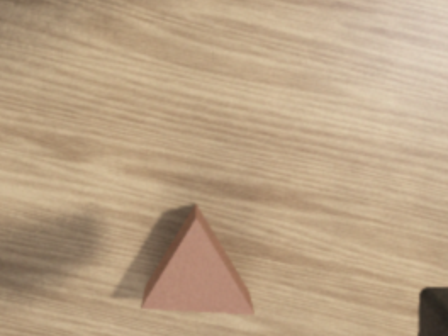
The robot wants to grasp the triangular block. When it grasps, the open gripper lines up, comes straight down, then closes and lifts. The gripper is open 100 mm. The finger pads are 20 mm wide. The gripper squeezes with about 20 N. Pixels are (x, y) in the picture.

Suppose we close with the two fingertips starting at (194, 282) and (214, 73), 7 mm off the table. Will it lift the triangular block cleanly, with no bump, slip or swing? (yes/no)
no
